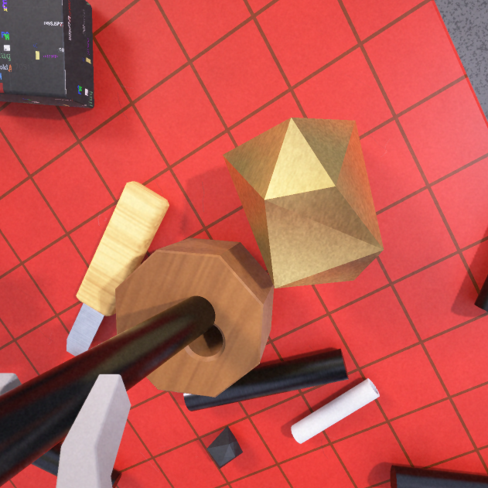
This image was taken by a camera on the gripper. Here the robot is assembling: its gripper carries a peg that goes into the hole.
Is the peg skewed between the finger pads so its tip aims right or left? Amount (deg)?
right, 17°

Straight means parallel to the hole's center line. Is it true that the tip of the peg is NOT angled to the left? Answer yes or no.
yes

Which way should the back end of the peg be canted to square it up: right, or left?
It should be canted right.

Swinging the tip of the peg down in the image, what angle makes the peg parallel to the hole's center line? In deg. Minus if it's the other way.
0

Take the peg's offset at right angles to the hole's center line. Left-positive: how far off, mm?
1.2 mm

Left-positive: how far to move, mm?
-1.2 mm

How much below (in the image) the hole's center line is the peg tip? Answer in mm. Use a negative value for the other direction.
-13.6

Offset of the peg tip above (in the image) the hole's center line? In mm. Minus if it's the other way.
13.6

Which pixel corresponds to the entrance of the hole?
(203, 340)

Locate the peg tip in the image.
(198, 313)

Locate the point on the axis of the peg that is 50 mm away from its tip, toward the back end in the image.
(117, 364)

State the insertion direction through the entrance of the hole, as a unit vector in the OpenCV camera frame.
[0.12, -0.22, 0.97]

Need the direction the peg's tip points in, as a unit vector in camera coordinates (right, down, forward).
[0.30, -0.20, 0.93]

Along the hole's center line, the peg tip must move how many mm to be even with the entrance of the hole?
1.7 mm

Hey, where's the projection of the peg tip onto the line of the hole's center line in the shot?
(202, 342)

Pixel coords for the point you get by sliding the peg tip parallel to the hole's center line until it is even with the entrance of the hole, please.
(199, 312)
